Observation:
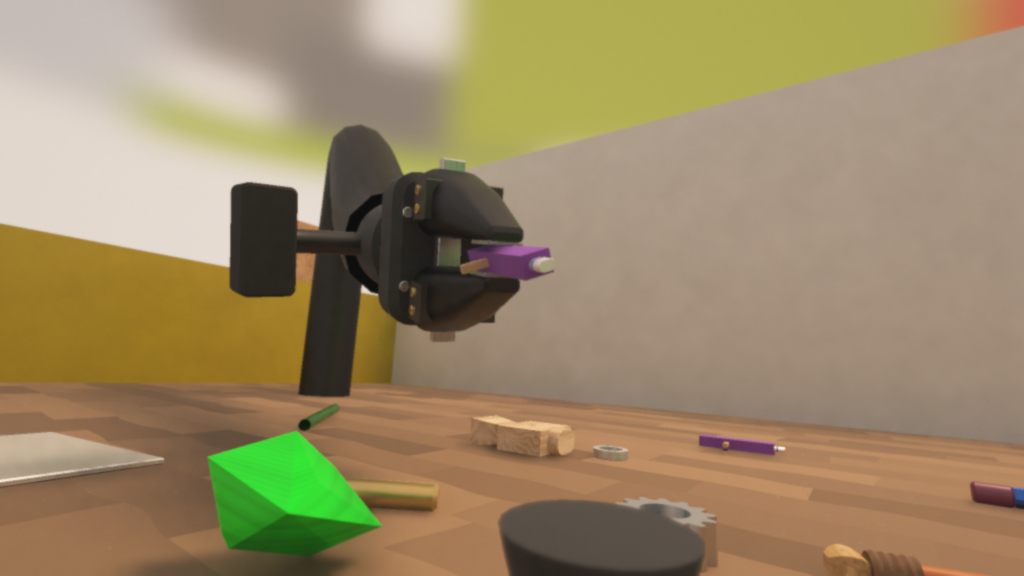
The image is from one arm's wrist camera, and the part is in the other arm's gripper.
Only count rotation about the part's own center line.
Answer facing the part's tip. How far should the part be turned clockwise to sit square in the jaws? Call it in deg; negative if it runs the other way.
18
